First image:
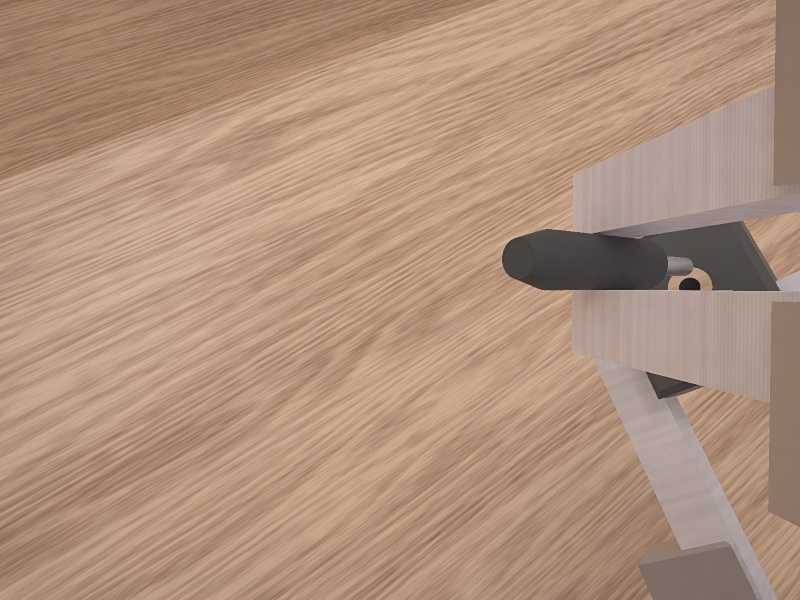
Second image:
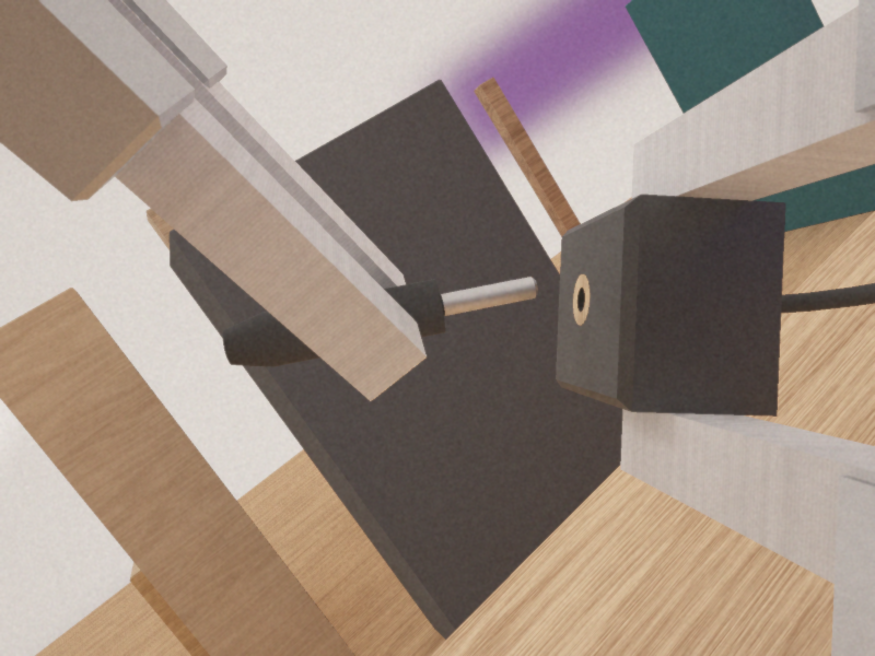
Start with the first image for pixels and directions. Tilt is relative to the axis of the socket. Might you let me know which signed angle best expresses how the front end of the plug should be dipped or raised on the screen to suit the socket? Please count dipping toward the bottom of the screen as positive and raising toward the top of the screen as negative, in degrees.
+5°
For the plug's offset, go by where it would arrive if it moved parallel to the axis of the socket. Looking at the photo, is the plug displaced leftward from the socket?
No
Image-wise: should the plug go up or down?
Down
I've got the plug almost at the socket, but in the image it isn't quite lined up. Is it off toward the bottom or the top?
top
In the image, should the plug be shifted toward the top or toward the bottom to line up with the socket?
Toward the bottom
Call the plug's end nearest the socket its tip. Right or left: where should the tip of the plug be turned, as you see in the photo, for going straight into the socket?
left
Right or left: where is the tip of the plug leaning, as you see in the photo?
right
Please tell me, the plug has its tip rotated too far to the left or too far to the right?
Too far to the right.
